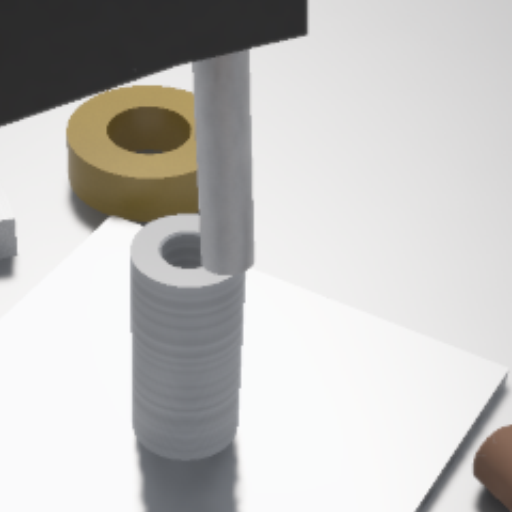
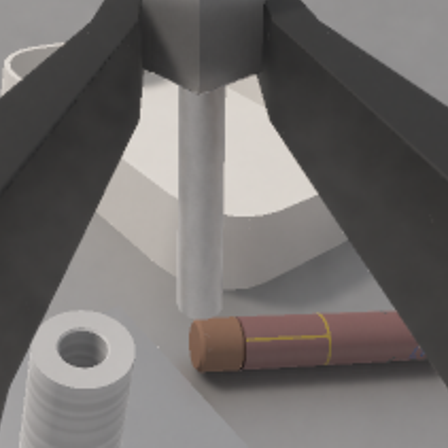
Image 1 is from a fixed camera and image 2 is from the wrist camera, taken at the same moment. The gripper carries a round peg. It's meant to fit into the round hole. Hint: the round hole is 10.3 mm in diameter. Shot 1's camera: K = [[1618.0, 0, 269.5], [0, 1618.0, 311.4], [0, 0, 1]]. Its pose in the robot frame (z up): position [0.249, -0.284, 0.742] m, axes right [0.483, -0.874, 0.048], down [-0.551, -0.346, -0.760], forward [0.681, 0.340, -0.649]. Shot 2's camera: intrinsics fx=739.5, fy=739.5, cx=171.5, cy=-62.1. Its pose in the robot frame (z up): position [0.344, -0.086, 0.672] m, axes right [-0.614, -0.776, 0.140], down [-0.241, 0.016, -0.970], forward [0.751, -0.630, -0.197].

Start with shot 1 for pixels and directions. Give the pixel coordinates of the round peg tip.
[228, 261]
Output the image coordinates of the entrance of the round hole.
[188, 249]
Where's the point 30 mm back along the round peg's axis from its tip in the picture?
[222, 99]
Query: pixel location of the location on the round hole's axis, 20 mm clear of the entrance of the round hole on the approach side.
[190, 160]
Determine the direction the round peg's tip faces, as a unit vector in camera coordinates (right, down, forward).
[0.02, 0.84, 0.55]
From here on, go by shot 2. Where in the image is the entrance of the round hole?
[83, 346]
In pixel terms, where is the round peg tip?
[199, 304]
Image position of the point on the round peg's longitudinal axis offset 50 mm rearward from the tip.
[202, 71]
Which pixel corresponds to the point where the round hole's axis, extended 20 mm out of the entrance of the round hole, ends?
[95, 261]
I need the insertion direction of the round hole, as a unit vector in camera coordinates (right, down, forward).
[-0.14, 0.97, 0.20]
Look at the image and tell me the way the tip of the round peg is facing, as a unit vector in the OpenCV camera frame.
[0.00, 0.98, 0.21]
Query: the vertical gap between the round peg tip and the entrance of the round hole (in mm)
14.4 mm
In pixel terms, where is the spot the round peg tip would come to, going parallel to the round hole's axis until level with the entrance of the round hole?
[189, 365]
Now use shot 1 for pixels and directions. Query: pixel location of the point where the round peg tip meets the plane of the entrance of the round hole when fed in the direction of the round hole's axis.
[225, 326]
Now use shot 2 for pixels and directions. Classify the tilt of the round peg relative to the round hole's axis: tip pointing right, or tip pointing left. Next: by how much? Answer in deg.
Right, 8.0°
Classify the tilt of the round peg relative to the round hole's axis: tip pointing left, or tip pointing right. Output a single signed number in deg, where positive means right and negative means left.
8.0
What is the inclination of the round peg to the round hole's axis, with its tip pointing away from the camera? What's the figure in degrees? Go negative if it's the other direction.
1.2
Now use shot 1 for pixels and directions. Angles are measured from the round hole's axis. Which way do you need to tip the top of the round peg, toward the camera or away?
toward
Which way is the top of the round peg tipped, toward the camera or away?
away
